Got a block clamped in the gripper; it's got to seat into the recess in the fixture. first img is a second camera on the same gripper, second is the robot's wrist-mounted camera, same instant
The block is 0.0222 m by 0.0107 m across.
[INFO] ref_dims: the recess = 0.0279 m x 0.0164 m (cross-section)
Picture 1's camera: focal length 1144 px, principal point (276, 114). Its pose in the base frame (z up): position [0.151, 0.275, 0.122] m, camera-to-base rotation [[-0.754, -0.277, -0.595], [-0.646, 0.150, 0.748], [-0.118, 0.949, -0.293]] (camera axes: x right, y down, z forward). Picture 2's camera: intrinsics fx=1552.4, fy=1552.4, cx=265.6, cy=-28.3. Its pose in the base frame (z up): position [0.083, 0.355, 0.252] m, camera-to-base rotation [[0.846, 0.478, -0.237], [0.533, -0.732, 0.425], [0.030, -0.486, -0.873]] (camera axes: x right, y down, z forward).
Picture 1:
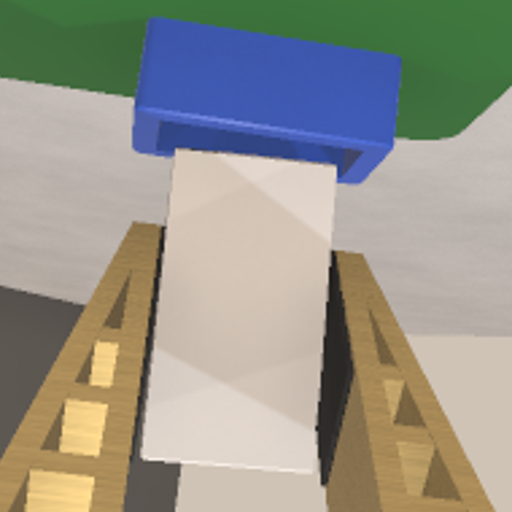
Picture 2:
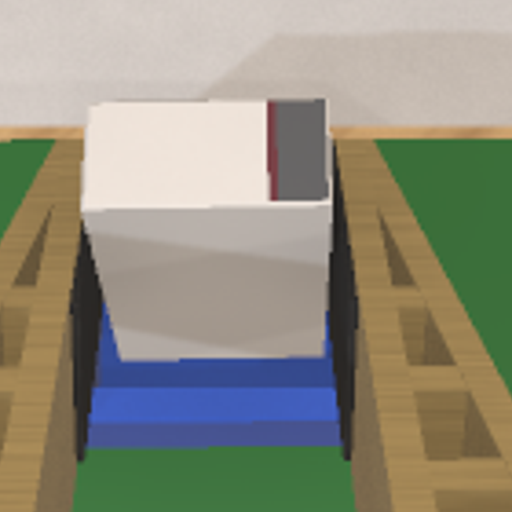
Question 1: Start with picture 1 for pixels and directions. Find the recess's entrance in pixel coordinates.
(255, 150)

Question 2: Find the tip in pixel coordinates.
(252, 162)

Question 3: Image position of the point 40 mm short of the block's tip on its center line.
(224, 458)

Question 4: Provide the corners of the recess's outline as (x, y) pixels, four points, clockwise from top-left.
(159, 119), (364, 150), (341, 178), (155, 150)

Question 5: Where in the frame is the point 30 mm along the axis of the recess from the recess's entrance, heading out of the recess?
(228, 366)

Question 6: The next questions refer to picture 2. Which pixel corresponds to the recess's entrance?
(220, 314)

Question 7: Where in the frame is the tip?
(222, 312)

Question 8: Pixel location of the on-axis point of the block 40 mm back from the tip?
(207, 154)

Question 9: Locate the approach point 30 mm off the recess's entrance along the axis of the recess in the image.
(221, 222)

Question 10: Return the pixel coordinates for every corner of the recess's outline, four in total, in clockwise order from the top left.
(98, 245), (340, 244), (346, 386), (93, 388)

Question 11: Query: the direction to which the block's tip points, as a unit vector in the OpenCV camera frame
[0.01, 0.54, 0.84]

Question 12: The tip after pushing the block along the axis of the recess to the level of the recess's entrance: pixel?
(222, 317)

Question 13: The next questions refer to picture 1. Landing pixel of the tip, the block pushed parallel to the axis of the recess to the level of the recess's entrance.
(254, 149)

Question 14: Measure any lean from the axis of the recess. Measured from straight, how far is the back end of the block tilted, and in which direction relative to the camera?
4°, away from the camera

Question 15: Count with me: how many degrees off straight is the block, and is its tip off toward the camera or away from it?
4 degrees, toward the camera.

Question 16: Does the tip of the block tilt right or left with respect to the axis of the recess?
left

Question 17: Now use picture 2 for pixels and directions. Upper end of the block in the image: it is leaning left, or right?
left

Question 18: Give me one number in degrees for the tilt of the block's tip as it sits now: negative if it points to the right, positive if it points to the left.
-2°

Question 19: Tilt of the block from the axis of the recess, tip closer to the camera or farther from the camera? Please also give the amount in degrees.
closer, 4°
